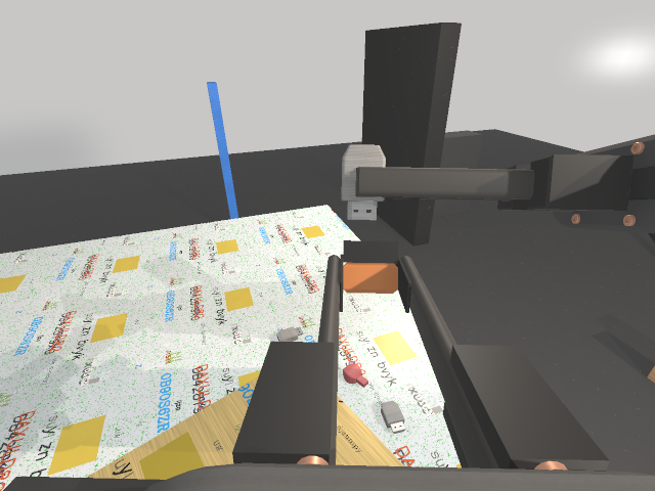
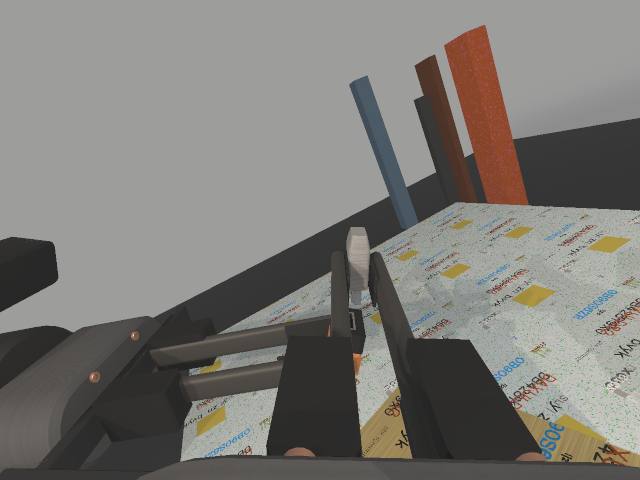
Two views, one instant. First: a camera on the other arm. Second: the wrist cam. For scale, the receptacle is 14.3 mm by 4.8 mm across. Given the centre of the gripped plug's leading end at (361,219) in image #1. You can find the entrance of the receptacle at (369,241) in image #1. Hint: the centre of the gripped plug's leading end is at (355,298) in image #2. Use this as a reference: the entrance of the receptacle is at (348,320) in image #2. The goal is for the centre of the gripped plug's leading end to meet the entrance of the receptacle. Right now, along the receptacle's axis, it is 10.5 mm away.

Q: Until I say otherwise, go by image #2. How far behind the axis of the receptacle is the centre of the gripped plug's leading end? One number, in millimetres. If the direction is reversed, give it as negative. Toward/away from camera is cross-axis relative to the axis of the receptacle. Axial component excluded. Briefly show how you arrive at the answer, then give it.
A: Image #2: tip at (355,298), receptacle at (348,320)
Image #1: tip at (361,219), receptacle at (369,241)
Let g be the gap along the axis, d the offset away from image #2's camera, and s the offset to the right in image #2
s ≈ 1.4 mm
In image #2 it looks 11.1 mm out along the axis: 0.86 g + 0.5 d = 11.1
In image #1 it looks -3.9 mm across the axis (right is positive): -1.0 d + 0.06 s = -3.9
Solving: g = 10.6 mm, d = 4.0 mm
=> 4.0

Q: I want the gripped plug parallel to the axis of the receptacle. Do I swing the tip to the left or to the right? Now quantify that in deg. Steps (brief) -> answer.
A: Tip at (355,298)
30 mm back along its center line: (358,240)
If it were straight, that would be at (365,241)
The difference has a component of 7.7 px to the left
At about 2.15 px/mm, that's 7.7 / 2.15 = 3.6 mm
Its tail end leans asin(3.6 / 30) = 7° that way, so its tip points to the right
=> 7 deg left

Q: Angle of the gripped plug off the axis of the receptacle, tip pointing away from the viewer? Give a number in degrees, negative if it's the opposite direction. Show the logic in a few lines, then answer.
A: If it were straight, the gripped plug would be seen about 64° from end-on
It's seen about 62° from end-on
Its tail end leans 64 - 62 = 2° toward the viewer, so its tip points away from the viewer
=> 2

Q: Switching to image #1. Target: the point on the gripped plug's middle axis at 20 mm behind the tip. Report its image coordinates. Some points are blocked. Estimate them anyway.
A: (363,177)

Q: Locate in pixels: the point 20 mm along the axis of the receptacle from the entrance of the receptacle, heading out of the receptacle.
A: (370,199)

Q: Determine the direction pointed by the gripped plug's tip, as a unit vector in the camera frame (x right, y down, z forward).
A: [-0.02, 0.99, 0.11]

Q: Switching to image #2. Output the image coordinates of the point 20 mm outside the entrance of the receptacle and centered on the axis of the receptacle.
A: (354,283)

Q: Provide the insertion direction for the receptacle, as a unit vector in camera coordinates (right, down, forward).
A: [-0.14, 0.94, 0.32]

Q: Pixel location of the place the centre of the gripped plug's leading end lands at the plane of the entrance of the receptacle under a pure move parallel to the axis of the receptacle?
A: (351,316)

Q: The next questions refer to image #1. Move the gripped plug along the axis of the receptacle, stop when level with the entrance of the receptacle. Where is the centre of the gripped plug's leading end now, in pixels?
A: (361,241)
